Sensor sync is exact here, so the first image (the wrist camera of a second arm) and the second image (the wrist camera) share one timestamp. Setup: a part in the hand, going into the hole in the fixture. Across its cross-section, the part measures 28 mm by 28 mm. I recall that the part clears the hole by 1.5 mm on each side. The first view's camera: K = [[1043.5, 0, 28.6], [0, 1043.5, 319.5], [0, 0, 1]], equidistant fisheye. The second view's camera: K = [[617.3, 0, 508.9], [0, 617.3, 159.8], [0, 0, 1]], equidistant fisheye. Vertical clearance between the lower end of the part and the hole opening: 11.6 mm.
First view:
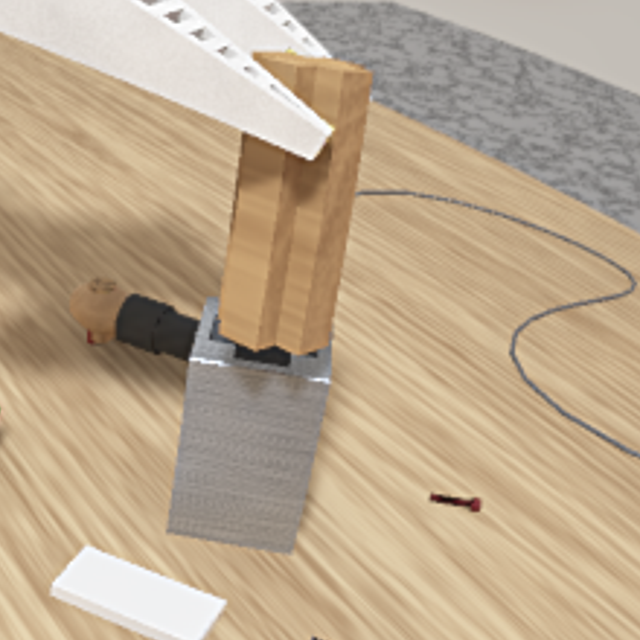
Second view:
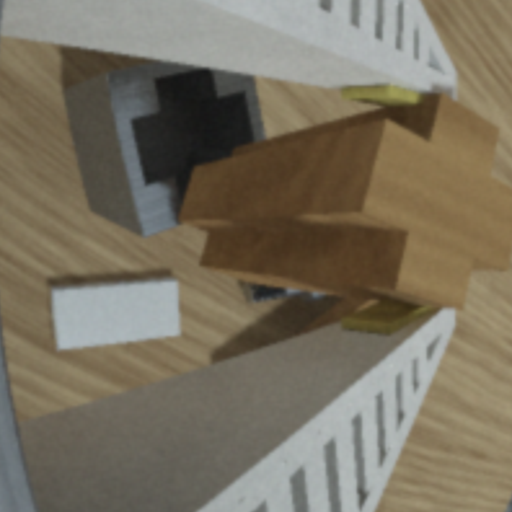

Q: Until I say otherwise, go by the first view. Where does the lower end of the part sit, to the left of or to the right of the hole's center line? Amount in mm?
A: right, 1.6 mm
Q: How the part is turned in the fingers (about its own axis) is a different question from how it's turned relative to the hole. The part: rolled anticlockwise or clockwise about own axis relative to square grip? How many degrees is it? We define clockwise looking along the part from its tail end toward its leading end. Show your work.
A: Across its leading end, its midline runs from (232, 314) to (313, 351)
Square in the fingers, that would run from (222, 318) to (322, 345)
So it's rolled about 21° clockwise
So: clockwise, 21 degrees
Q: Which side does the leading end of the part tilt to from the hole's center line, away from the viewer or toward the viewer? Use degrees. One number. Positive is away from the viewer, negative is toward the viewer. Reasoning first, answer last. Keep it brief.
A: If it were straight, the part would be seen about 62° from end-on
It's seen about 69° from end-on
Its tail end leans 69 - 62 = 7° away from the viewer, so its leading end points toward the viewer
So: -7
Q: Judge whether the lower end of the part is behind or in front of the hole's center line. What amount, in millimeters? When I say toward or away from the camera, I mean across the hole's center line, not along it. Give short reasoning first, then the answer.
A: The first view: leading end at (272, 332), hole at (265, 335)
The second view: leading end at (239, 215), hole at (196, 136)
Let g be the gap along the axis, d the offset away from the first view's camera, and s the offset to the right in the first view
s ≈ 1.6 mm
In the first view it looks 1.2 mm out along the axis: 0.88 g + 0.48 d = 1.2
In the second view it looks 17.9 mm across the axis (down is positive): -0.97 d - 0.24 s = 17.9
Solving: g = 11.6 mm, d = -18.8 mm
So: in front, 18.8 mm
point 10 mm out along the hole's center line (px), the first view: (270, 304)
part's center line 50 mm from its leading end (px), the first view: (300, 143)
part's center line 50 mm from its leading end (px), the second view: (364, 207)
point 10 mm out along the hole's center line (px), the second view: (212, 136)
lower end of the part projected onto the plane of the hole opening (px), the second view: (219, 210)
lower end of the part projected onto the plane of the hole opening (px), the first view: (265, 370)
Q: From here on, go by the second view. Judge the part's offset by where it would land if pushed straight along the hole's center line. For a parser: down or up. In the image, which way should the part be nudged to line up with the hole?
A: up
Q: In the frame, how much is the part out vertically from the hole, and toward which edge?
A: 16.8 mm, toward the bottom edge
